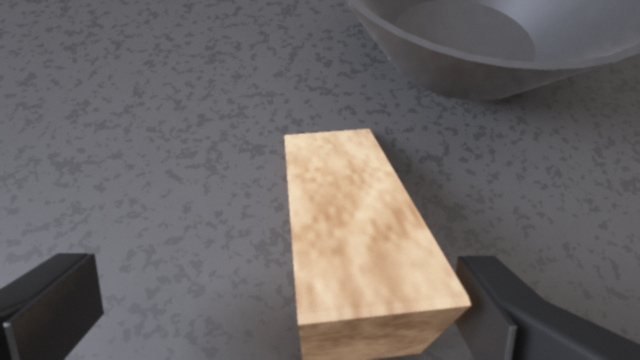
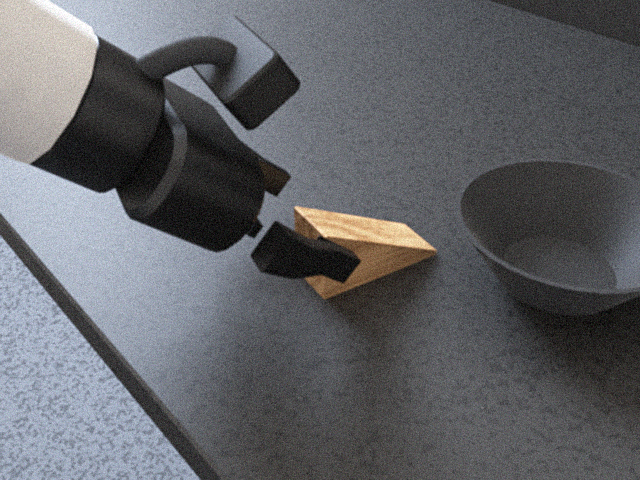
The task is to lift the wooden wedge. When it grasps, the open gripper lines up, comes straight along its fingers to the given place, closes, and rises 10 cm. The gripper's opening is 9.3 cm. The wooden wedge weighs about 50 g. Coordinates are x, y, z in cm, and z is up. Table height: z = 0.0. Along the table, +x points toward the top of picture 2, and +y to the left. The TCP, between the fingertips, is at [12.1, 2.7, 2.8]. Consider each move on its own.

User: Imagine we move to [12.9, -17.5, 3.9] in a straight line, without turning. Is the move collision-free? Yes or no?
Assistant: No

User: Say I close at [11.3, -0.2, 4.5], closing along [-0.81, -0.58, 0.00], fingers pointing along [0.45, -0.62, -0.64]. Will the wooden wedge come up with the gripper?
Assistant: No

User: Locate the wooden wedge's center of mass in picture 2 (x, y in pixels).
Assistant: [351, 247]

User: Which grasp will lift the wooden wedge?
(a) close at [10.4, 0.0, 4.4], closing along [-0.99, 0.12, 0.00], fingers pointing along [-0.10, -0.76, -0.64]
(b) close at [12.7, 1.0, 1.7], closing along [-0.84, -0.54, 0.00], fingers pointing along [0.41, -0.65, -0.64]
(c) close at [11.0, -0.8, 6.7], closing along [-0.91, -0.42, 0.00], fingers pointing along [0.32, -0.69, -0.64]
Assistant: (b)

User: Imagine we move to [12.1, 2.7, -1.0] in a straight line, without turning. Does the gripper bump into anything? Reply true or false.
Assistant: true

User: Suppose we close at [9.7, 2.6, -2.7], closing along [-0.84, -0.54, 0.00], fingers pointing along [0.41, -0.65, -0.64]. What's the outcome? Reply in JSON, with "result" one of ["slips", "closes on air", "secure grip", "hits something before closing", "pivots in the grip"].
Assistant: {"result": "hits something before closing"}

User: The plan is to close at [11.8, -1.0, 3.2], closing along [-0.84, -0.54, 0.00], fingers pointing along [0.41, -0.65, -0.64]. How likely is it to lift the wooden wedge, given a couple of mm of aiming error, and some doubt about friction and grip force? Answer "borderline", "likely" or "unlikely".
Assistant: borderline

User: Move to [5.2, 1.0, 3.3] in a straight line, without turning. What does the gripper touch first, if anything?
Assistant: The wooden wedge
